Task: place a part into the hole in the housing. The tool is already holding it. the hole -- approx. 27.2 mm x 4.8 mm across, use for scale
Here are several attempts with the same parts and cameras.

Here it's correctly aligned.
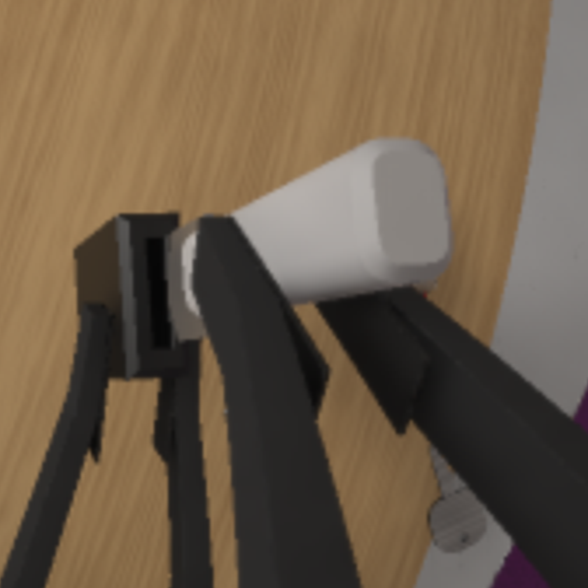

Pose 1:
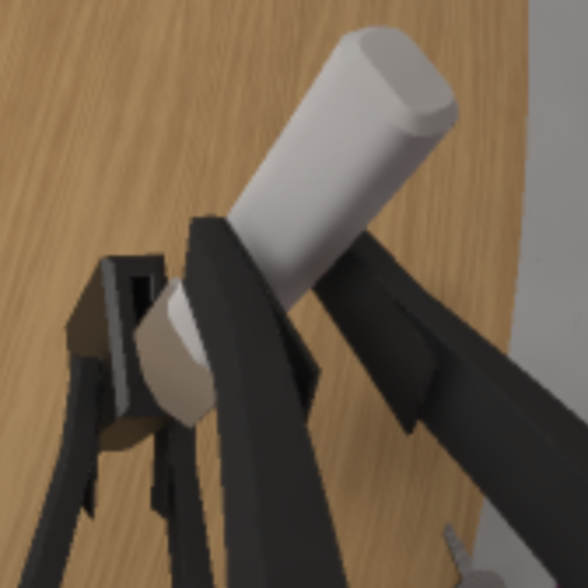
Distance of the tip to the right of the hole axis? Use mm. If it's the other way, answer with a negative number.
-2

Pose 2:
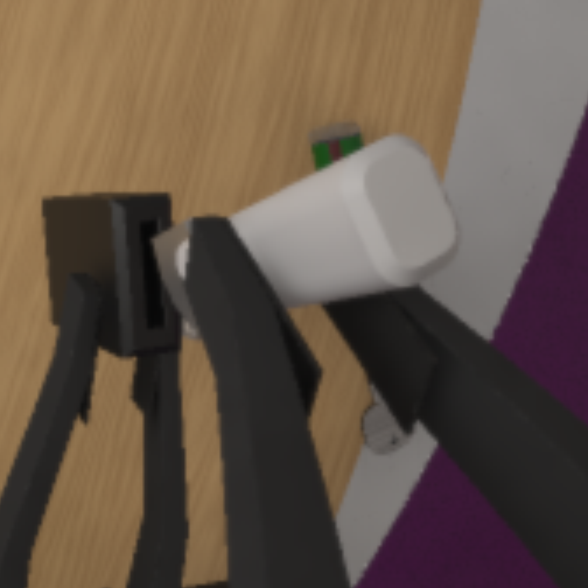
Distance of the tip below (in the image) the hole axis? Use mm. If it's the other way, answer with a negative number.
2
